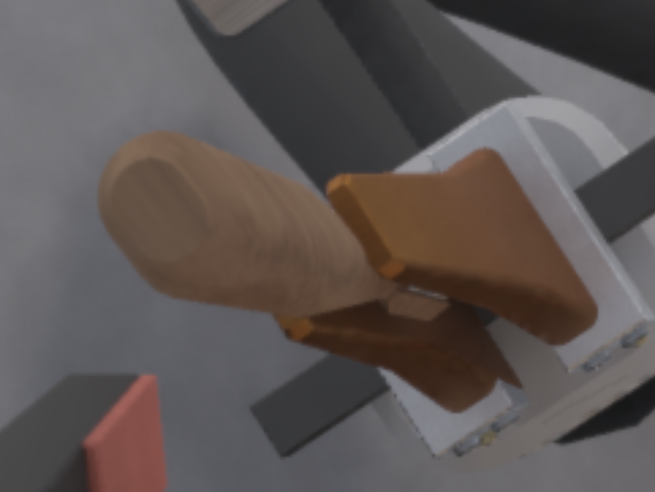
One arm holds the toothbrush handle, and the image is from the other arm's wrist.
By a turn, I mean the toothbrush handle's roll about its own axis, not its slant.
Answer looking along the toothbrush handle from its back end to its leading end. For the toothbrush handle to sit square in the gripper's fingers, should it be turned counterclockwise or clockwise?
Counterclockwise
